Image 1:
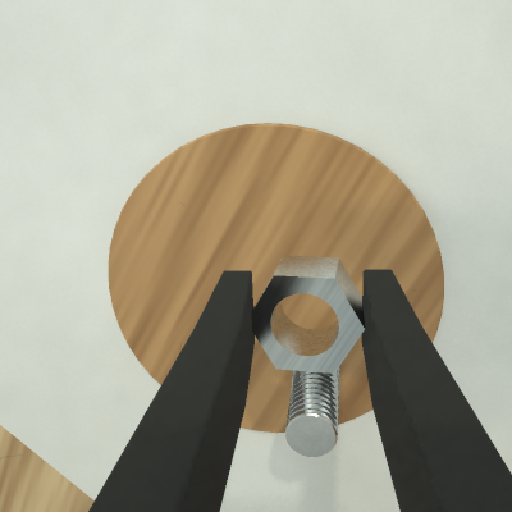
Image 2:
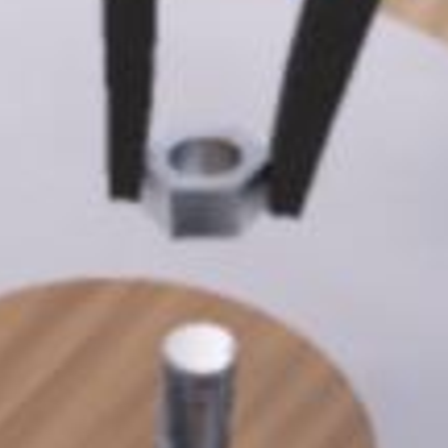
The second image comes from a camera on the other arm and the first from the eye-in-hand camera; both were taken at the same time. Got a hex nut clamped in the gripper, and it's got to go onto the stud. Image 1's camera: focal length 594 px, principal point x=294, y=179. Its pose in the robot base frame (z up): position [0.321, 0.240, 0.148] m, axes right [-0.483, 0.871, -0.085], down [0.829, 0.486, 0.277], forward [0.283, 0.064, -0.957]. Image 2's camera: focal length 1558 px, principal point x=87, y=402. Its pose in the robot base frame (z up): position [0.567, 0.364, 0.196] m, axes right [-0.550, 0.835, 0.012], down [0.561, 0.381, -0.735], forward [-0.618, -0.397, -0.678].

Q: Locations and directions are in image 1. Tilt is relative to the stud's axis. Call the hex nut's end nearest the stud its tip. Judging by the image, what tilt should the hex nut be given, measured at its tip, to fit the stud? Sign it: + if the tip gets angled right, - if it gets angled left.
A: -4°
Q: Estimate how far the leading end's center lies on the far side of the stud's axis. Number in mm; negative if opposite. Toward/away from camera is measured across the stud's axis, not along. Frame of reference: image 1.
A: -34.2
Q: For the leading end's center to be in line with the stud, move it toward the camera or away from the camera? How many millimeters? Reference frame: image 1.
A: 34.2 mm away
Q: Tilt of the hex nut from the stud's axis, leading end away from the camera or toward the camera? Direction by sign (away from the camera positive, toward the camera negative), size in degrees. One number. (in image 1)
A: 1
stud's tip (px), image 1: x=311, y=436
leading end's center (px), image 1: x=311, y=300
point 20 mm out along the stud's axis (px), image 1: x=305, y=510
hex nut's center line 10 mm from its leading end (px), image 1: x=304, y=324
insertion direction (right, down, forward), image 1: [0.08, -0.28, 0.96]
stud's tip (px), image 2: x=200, y=347
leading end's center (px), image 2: x=205, y=207
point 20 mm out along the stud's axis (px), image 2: x=208, y=243
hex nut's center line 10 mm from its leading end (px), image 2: x=204, y=157
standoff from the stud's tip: 2.1 mm
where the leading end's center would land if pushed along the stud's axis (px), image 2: x=204, y=217
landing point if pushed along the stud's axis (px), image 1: x=312, y=296
